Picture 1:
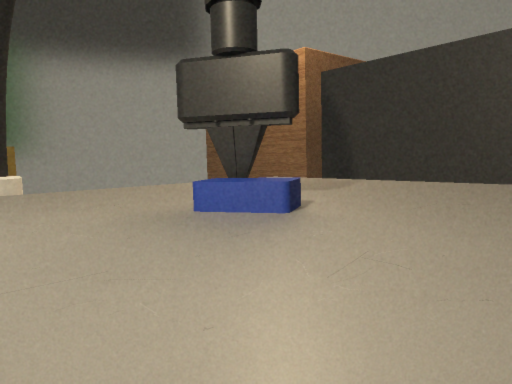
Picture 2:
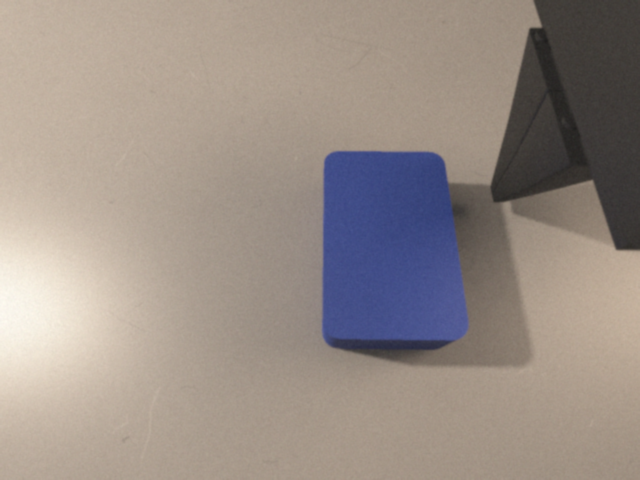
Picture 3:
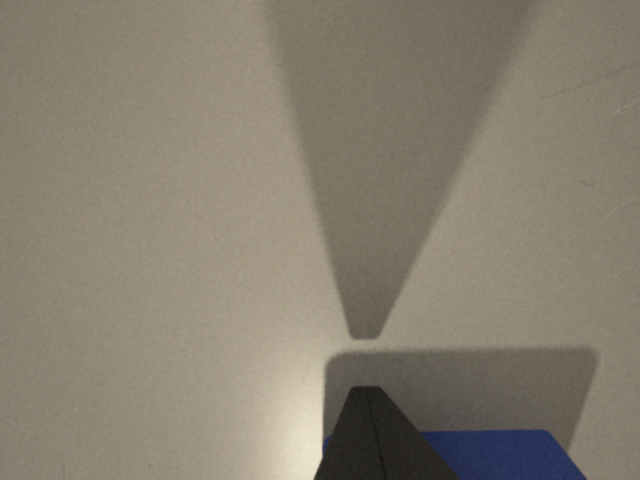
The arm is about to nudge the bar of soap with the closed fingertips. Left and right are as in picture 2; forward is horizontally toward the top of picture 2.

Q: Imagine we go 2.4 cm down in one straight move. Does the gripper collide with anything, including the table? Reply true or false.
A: true
